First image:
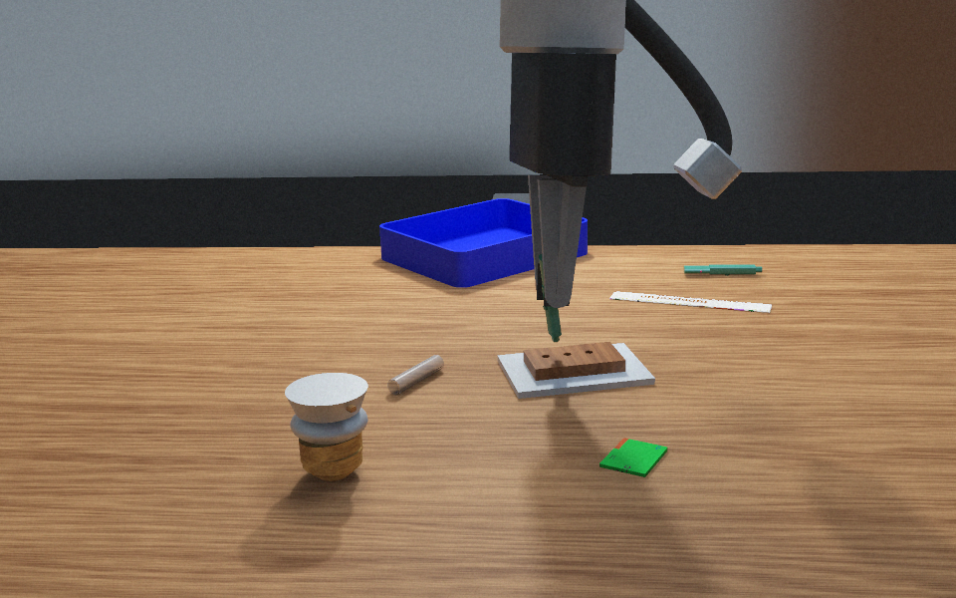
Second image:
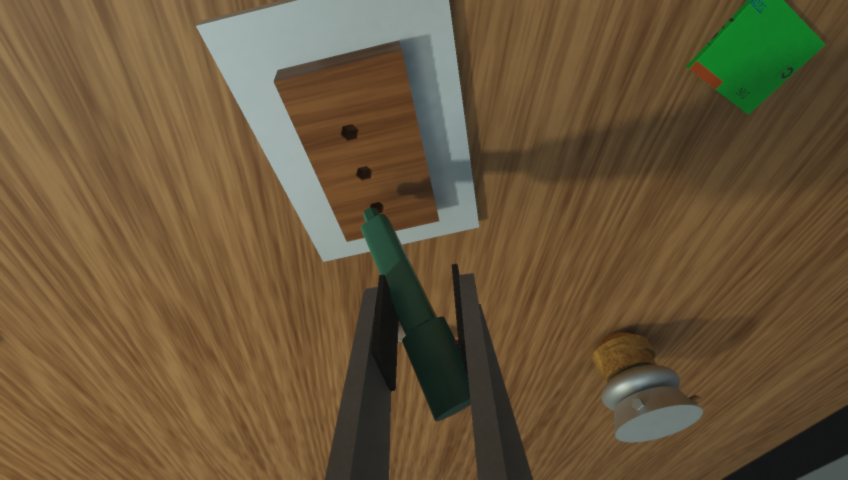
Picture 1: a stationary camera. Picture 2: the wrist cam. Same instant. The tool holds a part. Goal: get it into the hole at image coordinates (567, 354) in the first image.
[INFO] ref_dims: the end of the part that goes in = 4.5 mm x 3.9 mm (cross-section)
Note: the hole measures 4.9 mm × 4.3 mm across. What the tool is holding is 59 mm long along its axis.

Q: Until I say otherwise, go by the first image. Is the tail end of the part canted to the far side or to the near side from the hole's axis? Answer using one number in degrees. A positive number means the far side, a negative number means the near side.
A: -16
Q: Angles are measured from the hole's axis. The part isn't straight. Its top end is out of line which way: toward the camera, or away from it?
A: toward
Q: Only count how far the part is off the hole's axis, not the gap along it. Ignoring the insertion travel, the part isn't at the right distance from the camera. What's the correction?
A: Move it farther from the camera.
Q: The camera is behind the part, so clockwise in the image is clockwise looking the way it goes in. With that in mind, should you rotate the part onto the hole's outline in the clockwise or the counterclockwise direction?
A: Rotate it in the clockwise direction.
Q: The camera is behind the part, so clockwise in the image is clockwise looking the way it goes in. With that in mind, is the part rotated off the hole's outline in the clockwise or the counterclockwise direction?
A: It's rotated off in the counterclockwise direction.
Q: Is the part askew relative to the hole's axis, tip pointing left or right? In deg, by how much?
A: 6 degrees right
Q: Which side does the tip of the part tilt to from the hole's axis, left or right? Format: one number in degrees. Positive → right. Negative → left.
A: 6
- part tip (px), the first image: (555, 340)
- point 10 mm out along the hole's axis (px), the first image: (567, 338)
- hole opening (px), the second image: (364, 173)
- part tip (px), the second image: (370, 212)
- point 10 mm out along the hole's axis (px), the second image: (365, 194)
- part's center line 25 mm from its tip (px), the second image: (400, 280)
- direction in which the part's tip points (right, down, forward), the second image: [-0.39, -0.72, 0.58]
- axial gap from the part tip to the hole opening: 9.3 mm
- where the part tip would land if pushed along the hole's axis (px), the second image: (369, 192)
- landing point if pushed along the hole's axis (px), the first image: (555, 354)
